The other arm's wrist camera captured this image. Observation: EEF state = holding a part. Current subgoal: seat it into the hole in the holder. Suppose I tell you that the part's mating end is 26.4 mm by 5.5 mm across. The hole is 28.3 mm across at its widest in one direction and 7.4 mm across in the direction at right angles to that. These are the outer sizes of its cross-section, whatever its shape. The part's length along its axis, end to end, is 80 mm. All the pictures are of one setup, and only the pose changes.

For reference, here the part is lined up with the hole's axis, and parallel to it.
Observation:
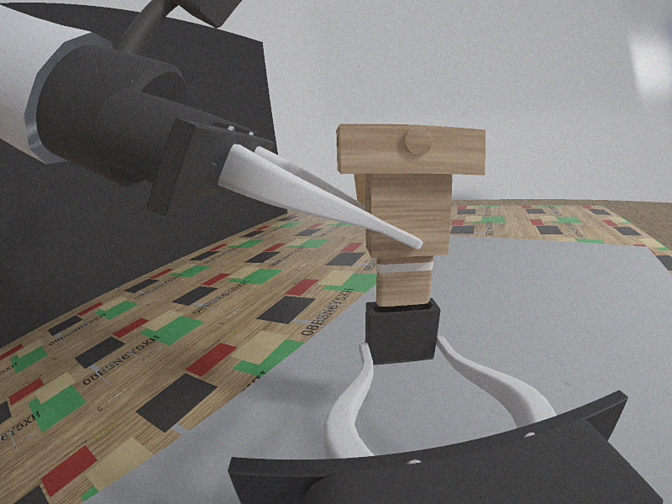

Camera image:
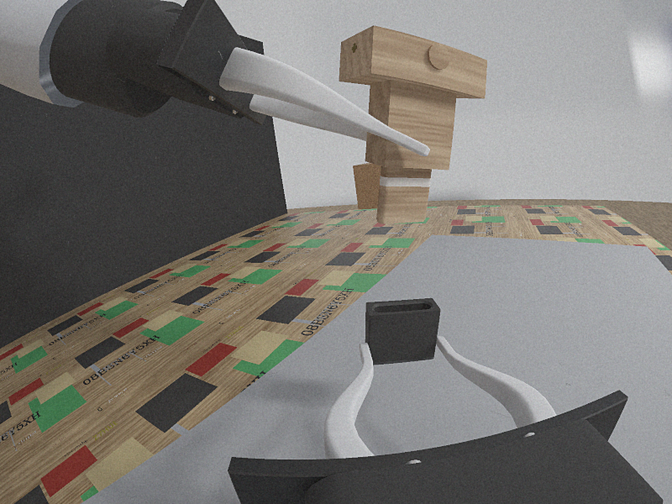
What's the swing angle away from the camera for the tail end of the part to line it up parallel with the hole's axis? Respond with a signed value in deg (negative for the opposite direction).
+4

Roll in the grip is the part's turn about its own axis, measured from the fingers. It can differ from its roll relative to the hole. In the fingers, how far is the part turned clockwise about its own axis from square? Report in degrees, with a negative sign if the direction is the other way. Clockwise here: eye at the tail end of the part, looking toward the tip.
-19

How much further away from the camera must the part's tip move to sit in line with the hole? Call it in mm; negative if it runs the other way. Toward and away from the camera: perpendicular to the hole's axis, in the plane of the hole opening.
-9.0

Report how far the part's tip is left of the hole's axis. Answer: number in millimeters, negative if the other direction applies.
+2.4

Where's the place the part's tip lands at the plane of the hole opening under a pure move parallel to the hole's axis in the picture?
(398,298)

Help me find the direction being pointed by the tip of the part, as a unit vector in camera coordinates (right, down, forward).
[-0.05, 0.92, 0.39]

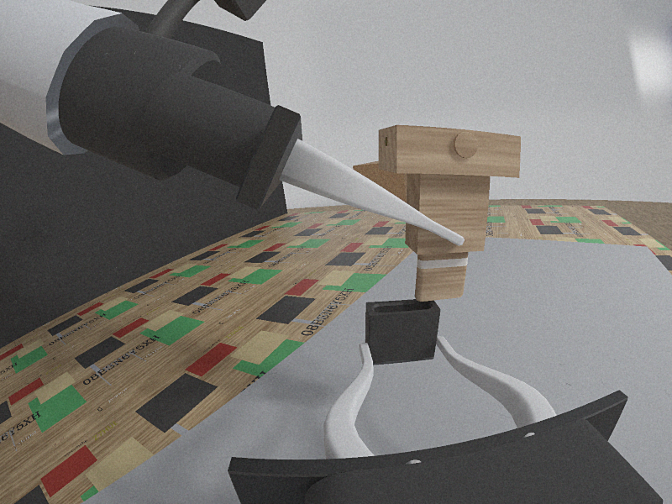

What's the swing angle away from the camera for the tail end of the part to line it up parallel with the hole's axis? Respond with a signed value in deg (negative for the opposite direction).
0

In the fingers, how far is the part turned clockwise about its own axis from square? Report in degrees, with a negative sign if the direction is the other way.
0

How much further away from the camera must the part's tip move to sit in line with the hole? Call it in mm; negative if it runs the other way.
-9.7

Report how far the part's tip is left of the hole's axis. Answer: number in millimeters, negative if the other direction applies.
-17.5

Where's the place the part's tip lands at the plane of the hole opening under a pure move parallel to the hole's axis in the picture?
(438,300)

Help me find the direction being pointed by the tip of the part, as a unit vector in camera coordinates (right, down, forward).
[0.02, 0.95, 0.31]

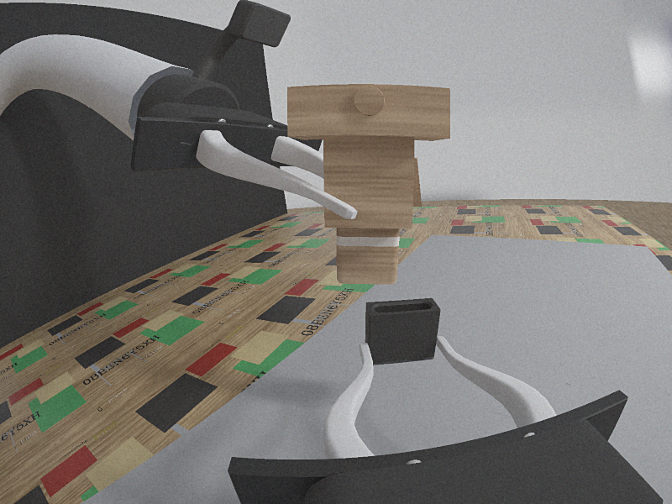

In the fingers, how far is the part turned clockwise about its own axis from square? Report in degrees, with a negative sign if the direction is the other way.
-29

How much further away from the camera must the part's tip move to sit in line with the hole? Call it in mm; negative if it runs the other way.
+8.3

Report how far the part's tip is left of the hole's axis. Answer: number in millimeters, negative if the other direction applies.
+17.0

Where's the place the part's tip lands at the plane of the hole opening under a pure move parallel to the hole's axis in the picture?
(366,313)

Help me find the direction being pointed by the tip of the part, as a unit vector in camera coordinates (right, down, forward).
[0.01, 0.95, 0.30]

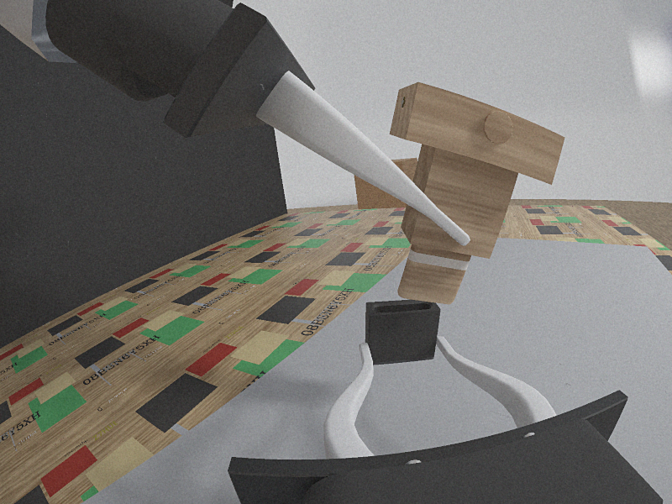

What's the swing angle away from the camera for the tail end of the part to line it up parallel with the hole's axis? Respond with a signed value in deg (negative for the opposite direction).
+3

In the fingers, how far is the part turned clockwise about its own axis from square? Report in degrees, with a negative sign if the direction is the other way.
0

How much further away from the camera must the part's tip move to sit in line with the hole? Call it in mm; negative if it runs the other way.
+12.4

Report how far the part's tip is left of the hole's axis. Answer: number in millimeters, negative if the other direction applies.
-10.0

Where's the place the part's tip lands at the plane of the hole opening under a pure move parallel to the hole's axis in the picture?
(423,320)

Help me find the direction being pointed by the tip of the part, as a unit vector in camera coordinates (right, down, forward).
[-0.18, 0.90, 0.40]

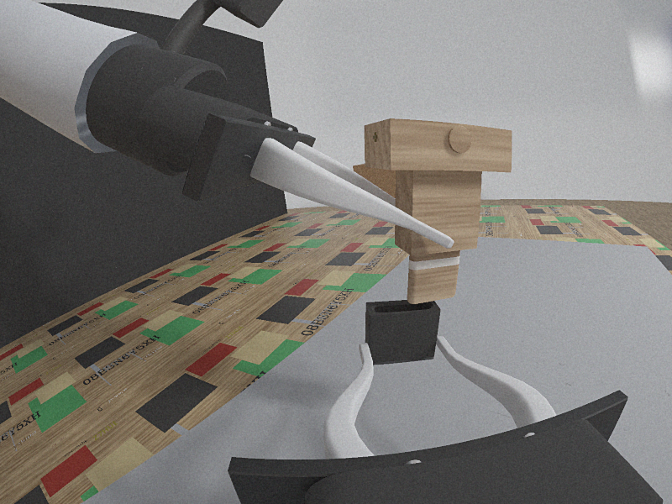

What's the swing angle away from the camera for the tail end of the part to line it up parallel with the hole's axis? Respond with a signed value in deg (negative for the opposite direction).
0

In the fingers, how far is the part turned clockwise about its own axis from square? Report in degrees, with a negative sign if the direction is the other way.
-20

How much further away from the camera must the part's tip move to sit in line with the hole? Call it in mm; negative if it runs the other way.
-3.9

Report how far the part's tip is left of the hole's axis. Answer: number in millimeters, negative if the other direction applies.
-13.6

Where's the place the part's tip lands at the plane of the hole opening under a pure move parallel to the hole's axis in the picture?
(431,304)

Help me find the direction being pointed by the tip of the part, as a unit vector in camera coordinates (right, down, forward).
[0.03, 0.95, 0.30]

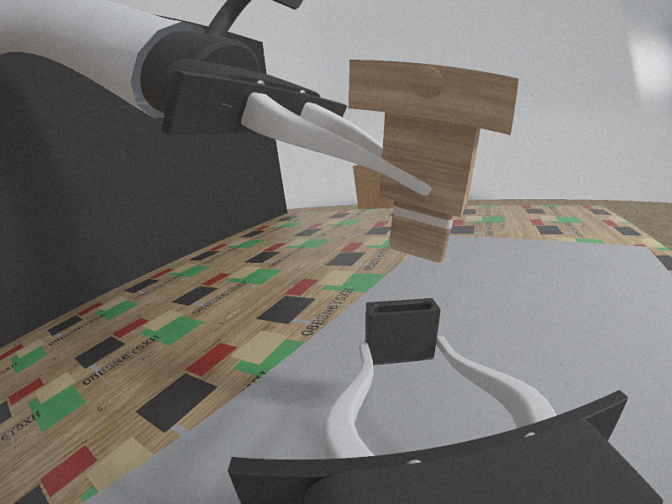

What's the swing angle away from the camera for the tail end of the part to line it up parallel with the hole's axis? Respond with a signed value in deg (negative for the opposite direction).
+14

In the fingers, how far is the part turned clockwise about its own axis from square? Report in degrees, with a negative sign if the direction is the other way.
+2

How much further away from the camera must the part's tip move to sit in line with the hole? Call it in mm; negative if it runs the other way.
-1.2

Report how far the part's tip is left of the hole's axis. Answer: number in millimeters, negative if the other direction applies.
-4.6

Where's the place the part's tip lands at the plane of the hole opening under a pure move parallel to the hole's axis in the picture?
(412,305)

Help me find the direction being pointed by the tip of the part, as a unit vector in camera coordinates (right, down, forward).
[-0.02, 0.85, 0.53]

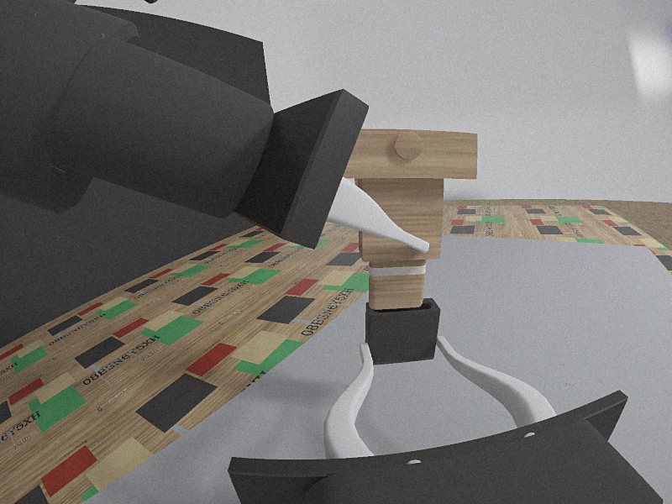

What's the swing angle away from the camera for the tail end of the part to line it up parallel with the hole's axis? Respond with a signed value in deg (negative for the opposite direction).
0

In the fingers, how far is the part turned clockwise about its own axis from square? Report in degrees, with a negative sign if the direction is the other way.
+31

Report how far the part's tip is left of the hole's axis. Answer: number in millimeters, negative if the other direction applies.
+3.4

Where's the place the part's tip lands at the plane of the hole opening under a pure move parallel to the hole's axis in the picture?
(395,306)

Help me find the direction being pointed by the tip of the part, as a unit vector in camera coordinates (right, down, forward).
[0.03, 0.95, 0.30]
